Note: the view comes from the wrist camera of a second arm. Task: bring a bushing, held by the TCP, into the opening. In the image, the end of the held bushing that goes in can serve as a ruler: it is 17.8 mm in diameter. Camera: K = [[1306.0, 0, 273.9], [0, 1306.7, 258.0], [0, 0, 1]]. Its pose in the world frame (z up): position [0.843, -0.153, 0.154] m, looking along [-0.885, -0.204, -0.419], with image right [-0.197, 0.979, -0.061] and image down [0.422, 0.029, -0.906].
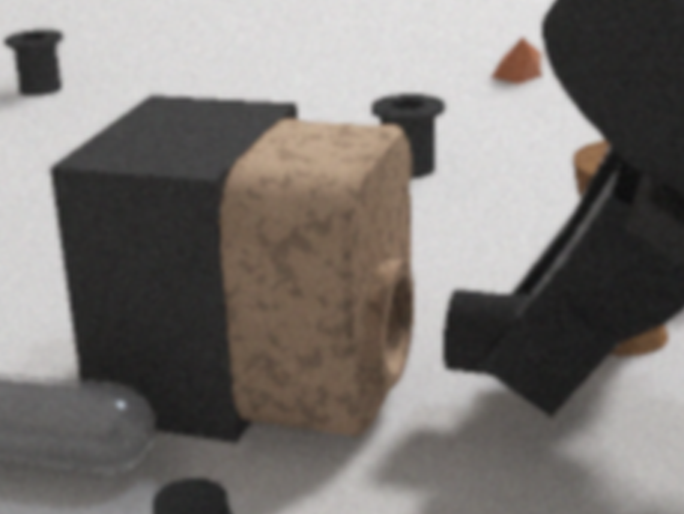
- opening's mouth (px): [399, 324]
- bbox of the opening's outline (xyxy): [387, 282, 410, 366]
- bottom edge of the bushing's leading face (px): [447, 370]
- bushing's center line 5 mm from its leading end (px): [474, 331]
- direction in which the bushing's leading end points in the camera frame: [-0.94, -0.09, 0.34]
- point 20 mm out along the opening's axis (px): [491, 335]
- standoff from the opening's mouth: 11 mm
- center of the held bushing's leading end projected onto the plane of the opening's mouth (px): [402, 323]
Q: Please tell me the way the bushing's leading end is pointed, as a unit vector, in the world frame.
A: [-0.16, -0.99, 0.00]
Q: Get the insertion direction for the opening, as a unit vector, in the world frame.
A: [-0.16, -0.99, 0.00]
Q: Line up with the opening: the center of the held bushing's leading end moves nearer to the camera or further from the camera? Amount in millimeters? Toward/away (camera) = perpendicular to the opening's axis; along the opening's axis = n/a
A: Can't tell exactly from this view: somewhere between 8 mm nearer and 3 mm further. I'd look again from closer, or from another side.
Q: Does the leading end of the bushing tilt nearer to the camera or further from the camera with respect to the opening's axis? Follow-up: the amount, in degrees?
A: 0 deg
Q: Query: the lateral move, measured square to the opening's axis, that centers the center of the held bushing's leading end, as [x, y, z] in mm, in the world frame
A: [2.4, -0.4, 0.9]
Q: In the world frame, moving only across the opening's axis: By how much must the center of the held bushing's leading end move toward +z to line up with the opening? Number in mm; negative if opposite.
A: 1
